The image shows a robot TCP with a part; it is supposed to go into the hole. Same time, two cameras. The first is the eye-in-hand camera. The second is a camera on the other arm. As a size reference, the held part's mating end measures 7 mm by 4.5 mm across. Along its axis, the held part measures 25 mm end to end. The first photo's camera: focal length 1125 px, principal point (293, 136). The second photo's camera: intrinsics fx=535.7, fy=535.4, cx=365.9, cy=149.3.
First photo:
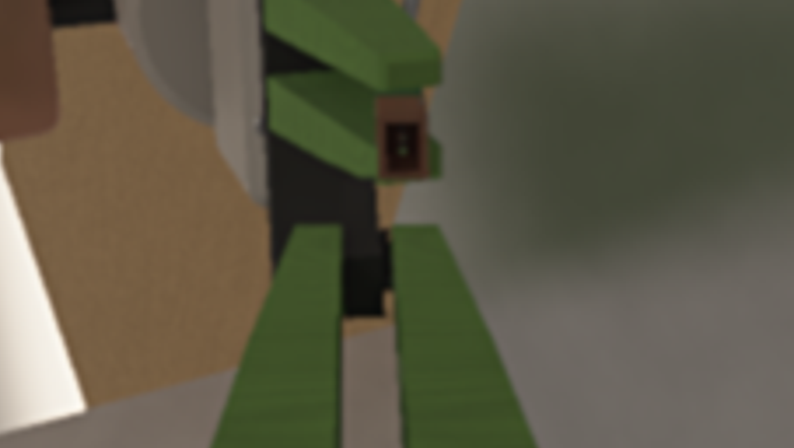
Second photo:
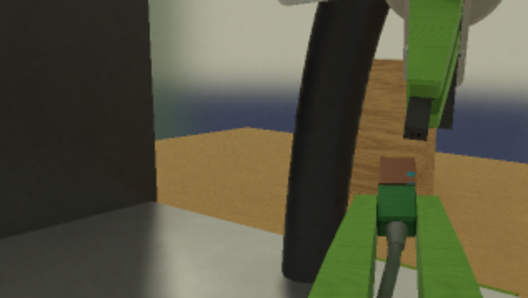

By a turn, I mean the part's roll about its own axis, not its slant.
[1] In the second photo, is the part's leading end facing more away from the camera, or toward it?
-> toward
